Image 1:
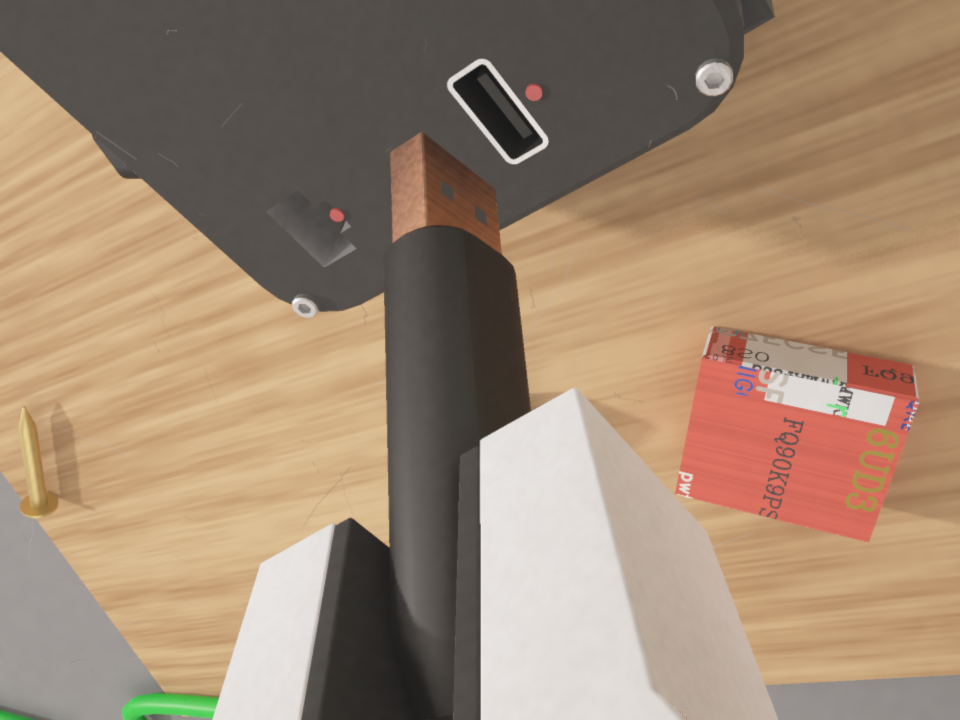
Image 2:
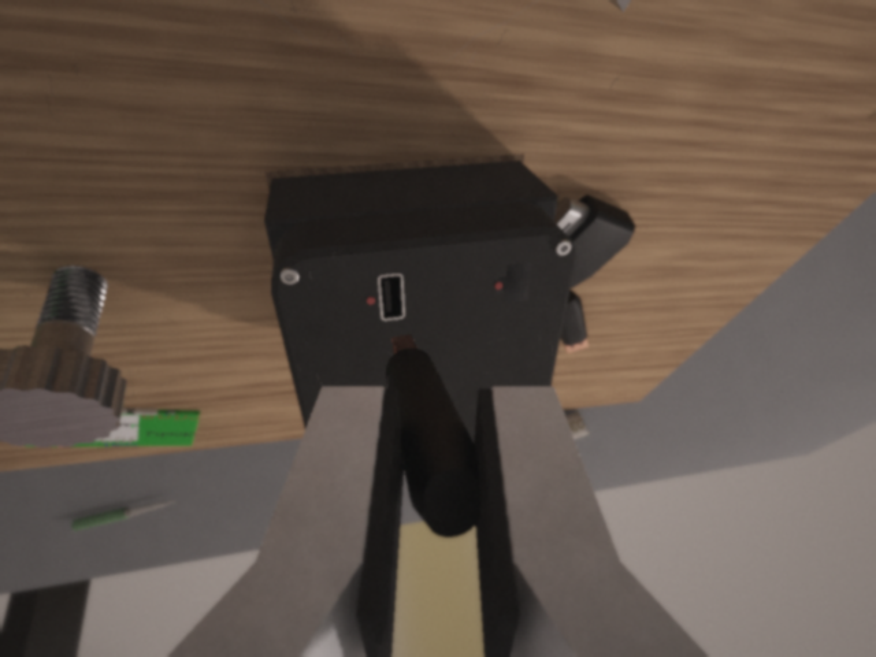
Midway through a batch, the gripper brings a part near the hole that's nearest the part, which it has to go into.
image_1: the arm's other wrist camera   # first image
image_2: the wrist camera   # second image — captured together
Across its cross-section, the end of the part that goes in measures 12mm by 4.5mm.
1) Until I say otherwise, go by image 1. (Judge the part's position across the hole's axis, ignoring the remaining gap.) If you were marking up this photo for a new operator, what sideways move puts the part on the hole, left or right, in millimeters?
Right, 4.0 mm
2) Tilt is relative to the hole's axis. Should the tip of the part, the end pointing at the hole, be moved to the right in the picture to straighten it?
Yes
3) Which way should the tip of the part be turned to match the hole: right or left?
Right
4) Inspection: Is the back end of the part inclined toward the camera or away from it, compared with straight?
The back end is inclined 12° away from the camera.
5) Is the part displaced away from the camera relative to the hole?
No
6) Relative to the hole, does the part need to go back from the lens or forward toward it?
Back from the lens, 3.0 mm.
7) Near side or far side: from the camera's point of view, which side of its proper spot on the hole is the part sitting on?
Near side
